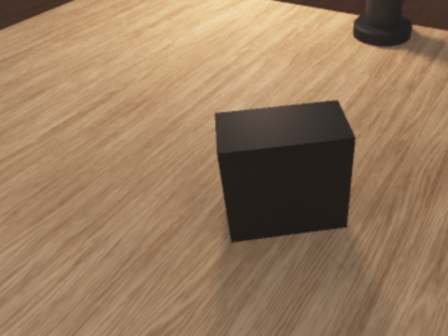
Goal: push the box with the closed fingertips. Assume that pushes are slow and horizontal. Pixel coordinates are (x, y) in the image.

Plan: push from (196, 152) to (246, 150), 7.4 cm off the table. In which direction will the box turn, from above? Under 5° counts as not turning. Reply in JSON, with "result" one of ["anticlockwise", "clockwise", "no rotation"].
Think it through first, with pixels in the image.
In the image, it goes mostly right.
The center of mass is at (283, 172). Projected to the push's height, it's at (282, 148).
The push's line passes through the center of mass.
Pushing right, through the center of mass, slides it with almost no turn.
Answer: {"result": "no rotation"}
